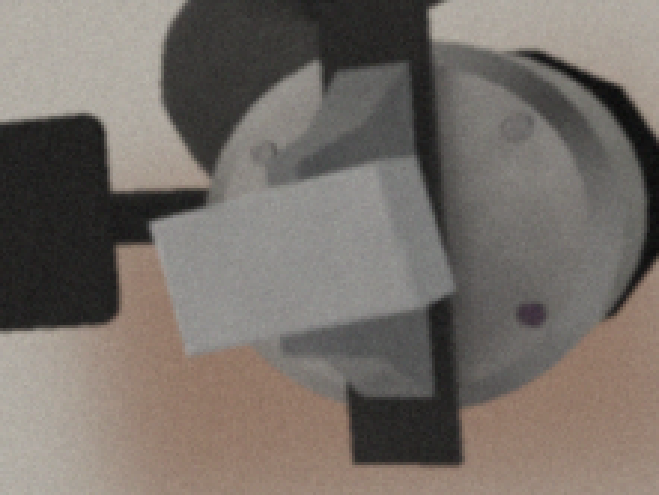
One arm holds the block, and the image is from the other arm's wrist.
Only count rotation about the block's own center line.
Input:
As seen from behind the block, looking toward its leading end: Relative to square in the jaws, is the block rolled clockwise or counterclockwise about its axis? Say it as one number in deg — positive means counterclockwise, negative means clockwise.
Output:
-11

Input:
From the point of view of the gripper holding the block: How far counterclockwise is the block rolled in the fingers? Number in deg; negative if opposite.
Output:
-11

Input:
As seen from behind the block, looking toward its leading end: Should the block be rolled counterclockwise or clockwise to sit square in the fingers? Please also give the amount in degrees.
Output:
Counterclockwise, 11°
